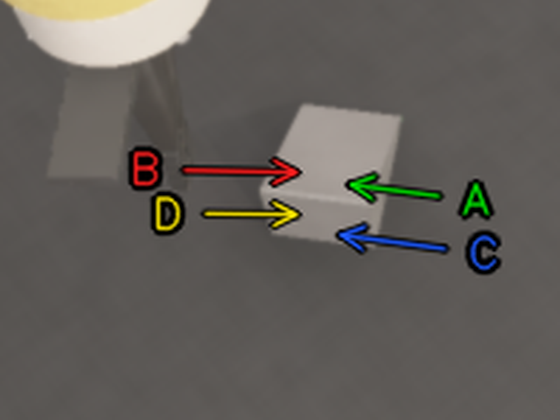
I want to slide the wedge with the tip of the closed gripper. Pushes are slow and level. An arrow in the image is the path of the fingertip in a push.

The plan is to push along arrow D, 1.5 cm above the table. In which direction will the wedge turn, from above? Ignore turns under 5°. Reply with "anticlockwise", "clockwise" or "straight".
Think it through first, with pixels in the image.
The push goes from (205, 213) to (296, 214).
In the image, it goes mostly right.
The center of mass is at (331, 179). Projected to the push's height, it's at (330, 175).
The push's line passes below the center of mass.
Pushing right, below the center of mass, turns it counterclockwise.
Answer: anticlockwise
